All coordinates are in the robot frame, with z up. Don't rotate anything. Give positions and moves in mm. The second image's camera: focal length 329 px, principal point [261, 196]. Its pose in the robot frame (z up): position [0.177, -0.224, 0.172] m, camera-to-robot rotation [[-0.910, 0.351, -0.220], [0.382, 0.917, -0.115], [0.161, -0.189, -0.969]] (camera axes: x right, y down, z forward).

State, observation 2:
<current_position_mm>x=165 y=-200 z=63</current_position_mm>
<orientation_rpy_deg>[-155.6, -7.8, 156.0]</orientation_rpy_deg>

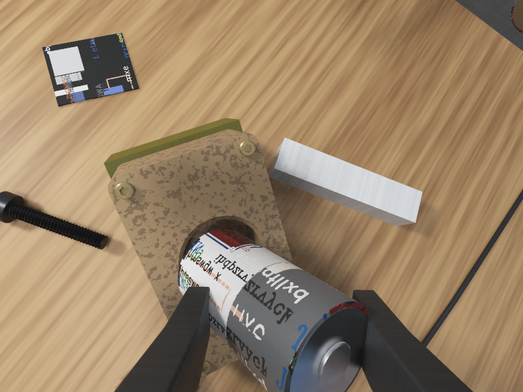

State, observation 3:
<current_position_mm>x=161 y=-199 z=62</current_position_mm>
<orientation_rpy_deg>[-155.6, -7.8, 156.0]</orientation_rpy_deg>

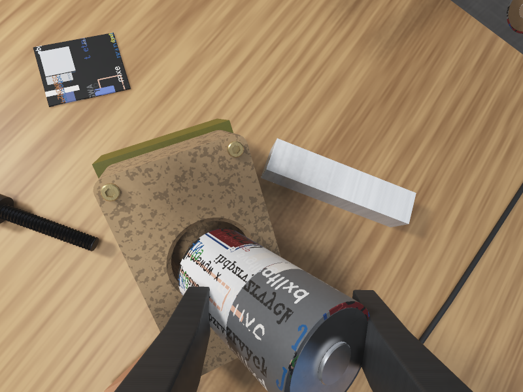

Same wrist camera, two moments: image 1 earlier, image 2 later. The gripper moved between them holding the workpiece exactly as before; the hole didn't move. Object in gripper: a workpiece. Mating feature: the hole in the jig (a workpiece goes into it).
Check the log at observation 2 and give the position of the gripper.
x=165 y=-200 z=63
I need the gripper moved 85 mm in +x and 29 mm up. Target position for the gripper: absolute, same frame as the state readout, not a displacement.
x=246 y=-199 z=91
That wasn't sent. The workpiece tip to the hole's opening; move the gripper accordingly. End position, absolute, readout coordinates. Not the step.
x=161 y=-202 z=56
